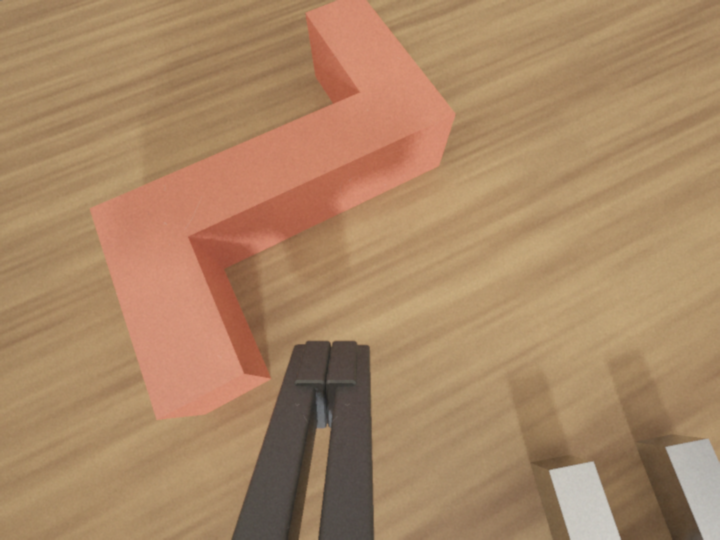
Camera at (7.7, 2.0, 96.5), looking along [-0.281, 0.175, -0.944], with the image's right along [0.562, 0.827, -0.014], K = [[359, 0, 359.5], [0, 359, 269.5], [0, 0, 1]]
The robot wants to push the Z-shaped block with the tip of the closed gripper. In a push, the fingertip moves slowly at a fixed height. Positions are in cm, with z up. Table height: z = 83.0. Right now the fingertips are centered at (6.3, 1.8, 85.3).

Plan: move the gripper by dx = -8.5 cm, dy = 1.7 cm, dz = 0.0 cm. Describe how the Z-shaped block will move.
It slides, and turns clockwise by about 25° (seen from above).
